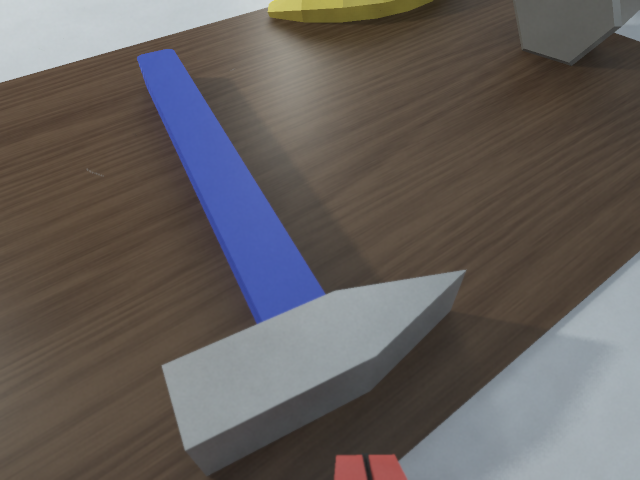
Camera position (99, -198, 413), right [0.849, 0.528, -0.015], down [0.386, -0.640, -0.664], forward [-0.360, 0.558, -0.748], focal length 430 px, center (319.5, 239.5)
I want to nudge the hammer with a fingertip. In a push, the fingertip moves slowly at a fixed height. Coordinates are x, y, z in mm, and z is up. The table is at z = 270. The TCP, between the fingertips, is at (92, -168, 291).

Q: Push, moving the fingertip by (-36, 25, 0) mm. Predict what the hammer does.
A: It slides along with almost no turn.
